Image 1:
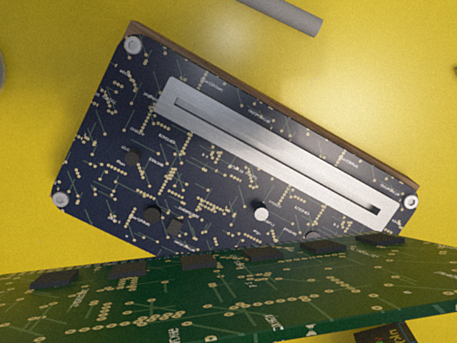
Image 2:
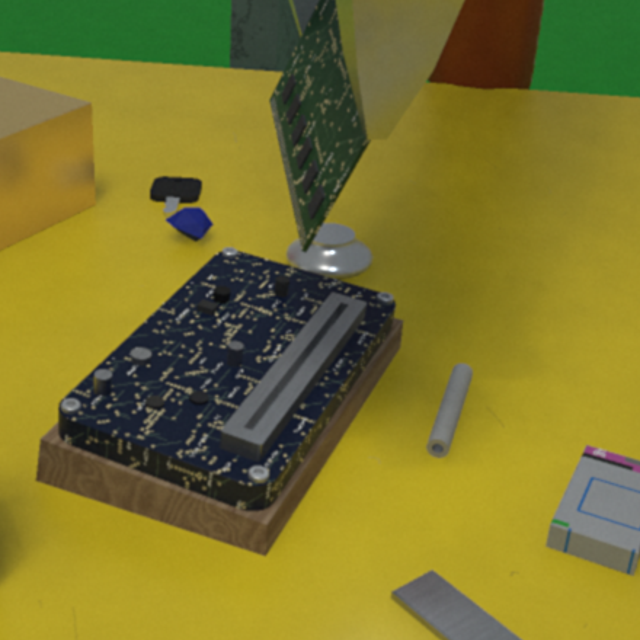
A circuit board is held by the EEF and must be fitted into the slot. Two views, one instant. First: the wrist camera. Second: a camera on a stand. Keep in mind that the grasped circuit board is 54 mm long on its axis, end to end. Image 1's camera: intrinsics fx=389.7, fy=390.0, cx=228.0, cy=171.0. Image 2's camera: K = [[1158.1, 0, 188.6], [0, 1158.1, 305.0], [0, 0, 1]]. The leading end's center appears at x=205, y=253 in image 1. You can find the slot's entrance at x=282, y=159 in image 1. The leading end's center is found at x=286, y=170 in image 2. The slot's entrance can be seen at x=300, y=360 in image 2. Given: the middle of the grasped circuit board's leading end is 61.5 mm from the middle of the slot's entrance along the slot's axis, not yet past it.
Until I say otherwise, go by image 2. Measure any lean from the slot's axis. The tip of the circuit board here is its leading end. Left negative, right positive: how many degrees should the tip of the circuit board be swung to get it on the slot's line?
18.6°

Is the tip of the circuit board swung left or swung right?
It's swung left.

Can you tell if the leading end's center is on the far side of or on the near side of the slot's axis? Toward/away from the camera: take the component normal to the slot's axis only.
Far side

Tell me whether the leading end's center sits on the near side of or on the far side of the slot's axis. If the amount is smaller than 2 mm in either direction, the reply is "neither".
Far side

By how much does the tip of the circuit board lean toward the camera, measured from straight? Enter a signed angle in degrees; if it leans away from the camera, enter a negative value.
-6.0°

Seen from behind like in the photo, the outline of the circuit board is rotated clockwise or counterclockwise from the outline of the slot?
counterclockwise
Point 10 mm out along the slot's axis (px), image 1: x=286, y=165
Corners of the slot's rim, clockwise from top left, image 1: x=179, y=98, x=379, y=208, x=375, y=215, x=175, y=105
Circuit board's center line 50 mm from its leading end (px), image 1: x=257, y=324
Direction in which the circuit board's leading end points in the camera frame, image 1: [-0.18, 0.03, 0.98]
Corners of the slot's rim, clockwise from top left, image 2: x=340, y=303, x=348, y=305, x=253, y=429, x=244, y=426
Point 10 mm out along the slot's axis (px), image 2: x=304, y=337
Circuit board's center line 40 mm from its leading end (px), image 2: x=336, y=76
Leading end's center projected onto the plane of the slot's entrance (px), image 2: x=268, y=317
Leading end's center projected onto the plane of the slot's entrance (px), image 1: x=209, y=181

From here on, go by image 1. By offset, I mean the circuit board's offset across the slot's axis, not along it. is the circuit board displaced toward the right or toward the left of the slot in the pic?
toward the left

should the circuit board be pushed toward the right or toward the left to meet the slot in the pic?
toward the right
